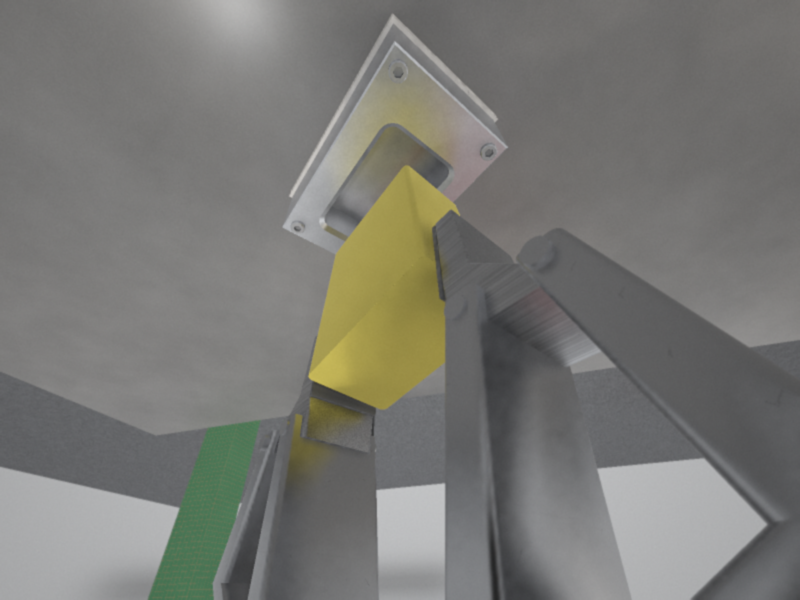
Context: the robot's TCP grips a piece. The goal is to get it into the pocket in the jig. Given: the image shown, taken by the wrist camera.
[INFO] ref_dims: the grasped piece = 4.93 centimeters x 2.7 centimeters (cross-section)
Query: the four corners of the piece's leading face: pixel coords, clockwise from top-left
(405, 163), (457, 206), (383, 286), (334, 255)
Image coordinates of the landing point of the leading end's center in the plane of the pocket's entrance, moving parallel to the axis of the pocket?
(392, 212)
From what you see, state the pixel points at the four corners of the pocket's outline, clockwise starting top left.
(390, 123), (453, 173), (378, 255), (320, 224)
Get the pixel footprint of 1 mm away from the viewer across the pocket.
2.0
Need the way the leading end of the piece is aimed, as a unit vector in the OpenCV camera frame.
[-0.04, -0.61, 0.79]
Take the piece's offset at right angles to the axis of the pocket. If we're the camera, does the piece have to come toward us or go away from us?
toward us
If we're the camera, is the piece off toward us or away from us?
away from us
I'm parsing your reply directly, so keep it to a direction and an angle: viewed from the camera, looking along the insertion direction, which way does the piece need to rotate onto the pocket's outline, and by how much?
counterclockwise 1.8°
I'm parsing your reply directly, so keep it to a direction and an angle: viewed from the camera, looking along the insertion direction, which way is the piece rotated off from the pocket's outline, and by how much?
clockwise 1.8°
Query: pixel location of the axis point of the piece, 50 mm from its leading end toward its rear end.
(397, 307)
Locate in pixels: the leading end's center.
(393, 232)
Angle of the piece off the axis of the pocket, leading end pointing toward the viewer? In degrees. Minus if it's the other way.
-11.2
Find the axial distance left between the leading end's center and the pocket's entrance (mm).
14 mm
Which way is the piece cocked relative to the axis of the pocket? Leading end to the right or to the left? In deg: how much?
left, 0.5°
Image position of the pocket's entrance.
(383, 200)
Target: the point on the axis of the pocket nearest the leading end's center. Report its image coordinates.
(383, 220)
